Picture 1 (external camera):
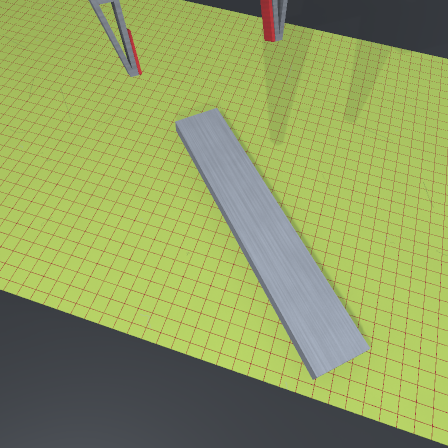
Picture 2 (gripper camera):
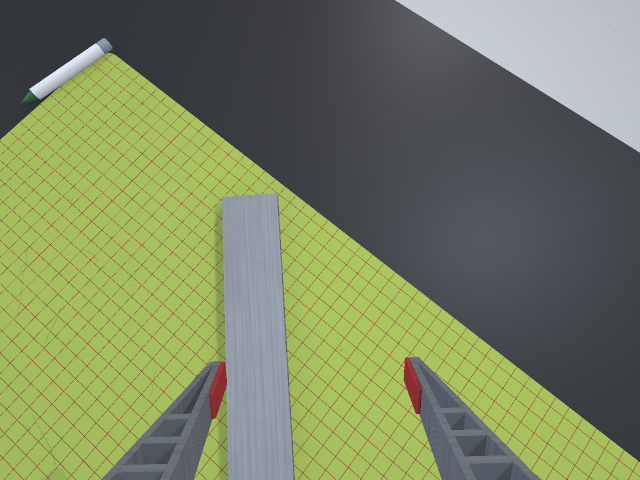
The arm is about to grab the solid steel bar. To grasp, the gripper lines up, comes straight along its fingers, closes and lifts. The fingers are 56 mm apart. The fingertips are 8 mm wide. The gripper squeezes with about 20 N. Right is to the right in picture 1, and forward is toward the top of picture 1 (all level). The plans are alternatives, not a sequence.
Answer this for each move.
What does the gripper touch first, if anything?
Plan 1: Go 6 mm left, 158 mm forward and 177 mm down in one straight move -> The table
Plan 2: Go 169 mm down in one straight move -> The solid steel bar
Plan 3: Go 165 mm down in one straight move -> The solid steel bar
